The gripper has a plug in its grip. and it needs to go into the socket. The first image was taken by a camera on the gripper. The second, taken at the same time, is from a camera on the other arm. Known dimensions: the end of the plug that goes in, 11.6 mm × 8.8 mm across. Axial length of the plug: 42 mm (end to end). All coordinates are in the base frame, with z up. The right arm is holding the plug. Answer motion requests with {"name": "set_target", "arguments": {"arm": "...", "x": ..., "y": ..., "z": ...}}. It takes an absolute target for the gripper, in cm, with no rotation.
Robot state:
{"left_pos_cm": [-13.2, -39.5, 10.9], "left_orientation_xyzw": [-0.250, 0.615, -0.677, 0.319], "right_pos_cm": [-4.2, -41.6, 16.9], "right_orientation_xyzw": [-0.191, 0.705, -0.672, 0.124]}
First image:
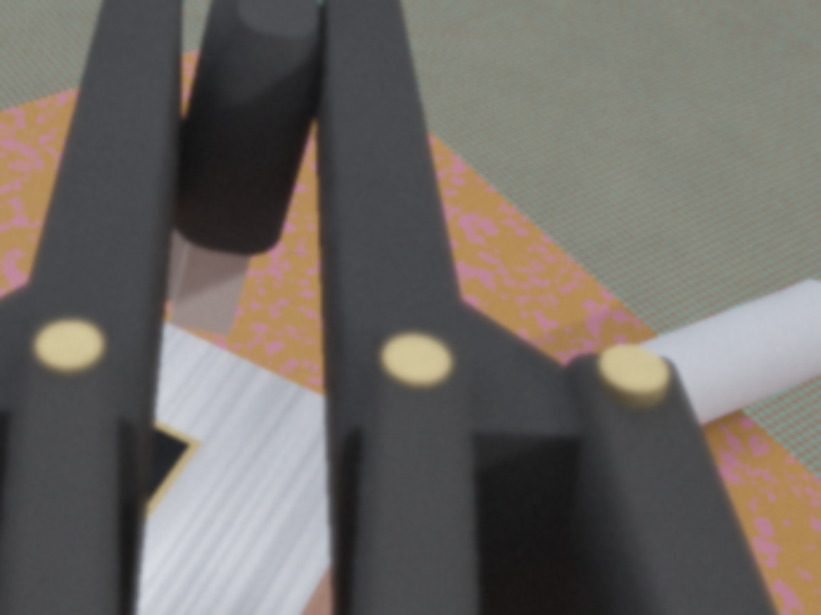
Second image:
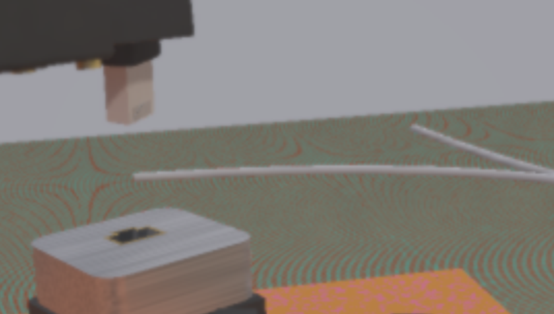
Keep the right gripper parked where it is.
{"name": "set_target", "arguments": {"arm": "right", "x": -4.2, "y": -41.6, "z": 16.9}}
